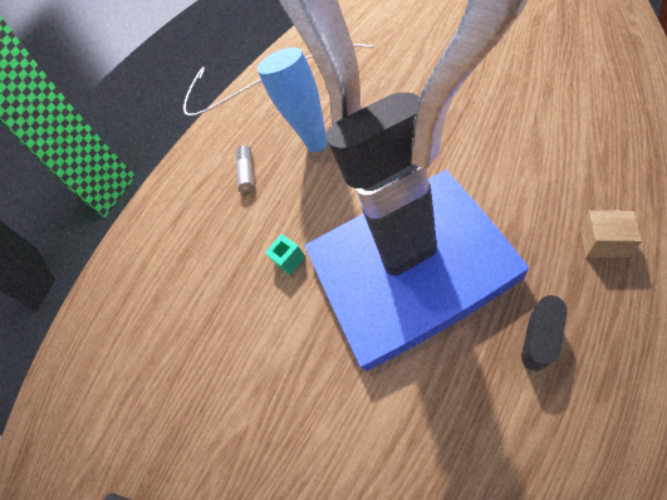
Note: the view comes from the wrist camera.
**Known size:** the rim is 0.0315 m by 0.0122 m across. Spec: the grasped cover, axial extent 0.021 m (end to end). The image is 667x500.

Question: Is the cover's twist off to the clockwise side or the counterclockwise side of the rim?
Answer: counterclockwise

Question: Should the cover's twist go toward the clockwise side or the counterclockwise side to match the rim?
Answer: clockwise

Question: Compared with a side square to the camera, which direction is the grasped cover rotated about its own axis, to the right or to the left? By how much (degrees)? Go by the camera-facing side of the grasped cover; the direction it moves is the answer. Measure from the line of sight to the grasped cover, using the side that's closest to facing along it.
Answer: Right, 19 degrees
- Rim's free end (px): (390, 171)

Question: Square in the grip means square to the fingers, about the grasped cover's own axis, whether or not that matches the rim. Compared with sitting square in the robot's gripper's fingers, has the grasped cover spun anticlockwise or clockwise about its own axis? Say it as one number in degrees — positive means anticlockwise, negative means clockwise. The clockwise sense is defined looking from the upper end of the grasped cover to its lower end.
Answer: -30
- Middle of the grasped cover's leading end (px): (387, 160)
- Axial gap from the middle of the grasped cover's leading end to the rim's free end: 9.2 mm

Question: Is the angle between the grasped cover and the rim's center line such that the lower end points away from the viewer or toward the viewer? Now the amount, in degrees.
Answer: Toward, 4 degrees

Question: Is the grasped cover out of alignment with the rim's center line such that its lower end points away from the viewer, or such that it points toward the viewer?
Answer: Toward
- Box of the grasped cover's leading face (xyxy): [343, 134, 430, 189]

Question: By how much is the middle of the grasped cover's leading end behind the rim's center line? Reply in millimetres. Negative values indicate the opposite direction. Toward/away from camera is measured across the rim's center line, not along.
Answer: -2.6

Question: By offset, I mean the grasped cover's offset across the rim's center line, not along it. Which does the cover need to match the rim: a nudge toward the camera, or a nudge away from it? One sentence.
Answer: It needs a nudge away from the camera.
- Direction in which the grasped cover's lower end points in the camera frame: [0.29, 0.58, 0.76]
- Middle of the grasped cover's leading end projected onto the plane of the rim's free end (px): (391, 175)
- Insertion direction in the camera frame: [0.27, 0.53, 0.80]
